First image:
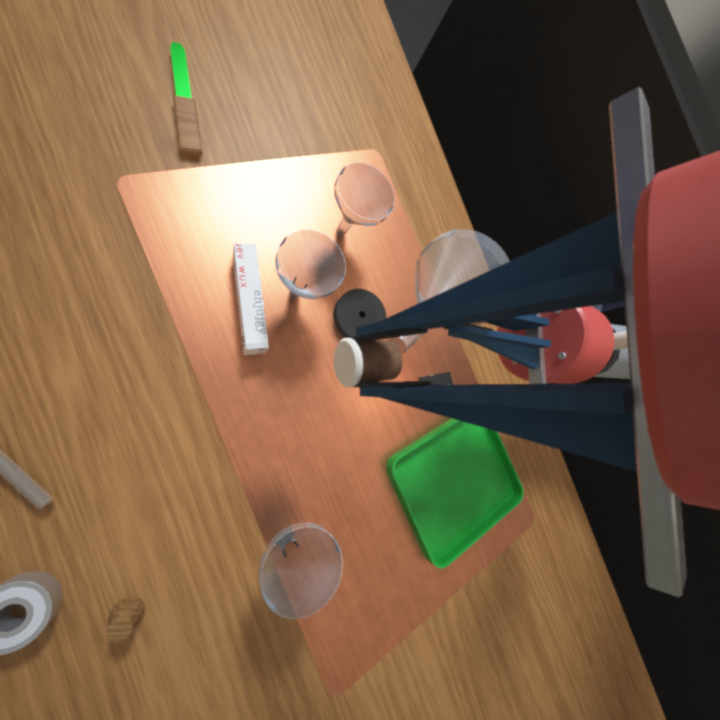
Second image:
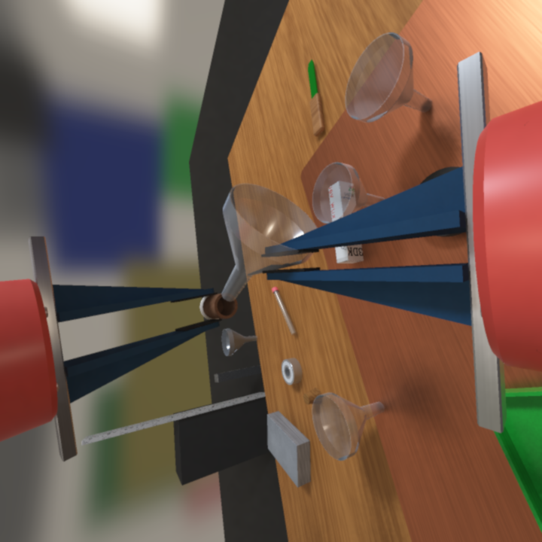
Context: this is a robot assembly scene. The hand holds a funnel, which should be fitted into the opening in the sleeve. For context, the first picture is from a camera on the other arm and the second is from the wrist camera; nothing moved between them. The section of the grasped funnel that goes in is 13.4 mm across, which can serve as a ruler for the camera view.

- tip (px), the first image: (397, 344)
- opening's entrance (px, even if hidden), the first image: (389, 360)
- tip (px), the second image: (228, 295)
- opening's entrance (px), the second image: (226, 305)
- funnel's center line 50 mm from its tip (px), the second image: (258, 246)
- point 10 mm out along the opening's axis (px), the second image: (232, 305)
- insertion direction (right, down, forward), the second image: [-0.59, 0.14, 0.79]
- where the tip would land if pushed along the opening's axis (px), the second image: (225, 295)
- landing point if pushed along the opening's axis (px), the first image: (388, 345)
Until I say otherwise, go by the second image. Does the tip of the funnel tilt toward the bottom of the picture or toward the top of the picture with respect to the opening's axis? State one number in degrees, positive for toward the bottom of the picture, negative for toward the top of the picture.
34
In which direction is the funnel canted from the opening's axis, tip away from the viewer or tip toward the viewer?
toward
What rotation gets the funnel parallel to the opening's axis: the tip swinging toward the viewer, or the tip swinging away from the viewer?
away
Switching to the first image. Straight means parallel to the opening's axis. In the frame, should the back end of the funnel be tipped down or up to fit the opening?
down
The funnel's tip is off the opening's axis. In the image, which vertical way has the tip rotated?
Down
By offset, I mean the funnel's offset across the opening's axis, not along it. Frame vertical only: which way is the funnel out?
Toward the top
